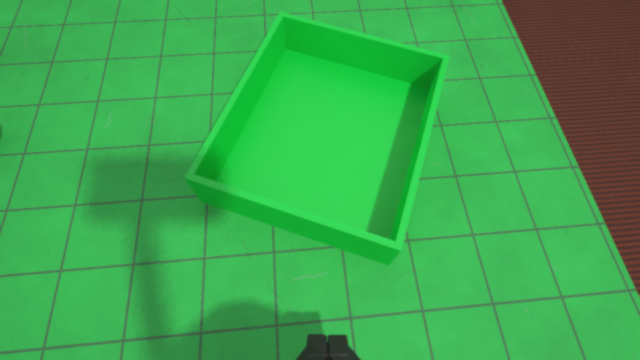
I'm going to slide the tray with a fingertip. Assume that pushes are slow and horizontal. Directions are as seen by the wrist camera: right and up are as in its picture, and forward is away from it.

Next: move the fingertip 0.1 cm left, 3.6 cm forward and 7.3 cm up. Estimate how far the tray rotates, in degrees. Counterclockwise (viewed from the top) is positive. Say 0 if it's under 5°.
0

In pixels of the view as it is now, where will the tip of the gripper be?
[323, 190]

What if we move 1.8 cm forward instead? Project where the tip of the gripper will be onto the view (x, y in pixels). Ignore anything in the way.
[326, 329]

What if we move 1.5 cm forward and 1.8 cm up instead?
[326, 297]

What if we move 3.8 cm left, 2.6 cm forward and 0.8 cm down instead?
[257, 337]

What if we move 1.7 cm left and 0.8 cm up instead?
[291, 328]
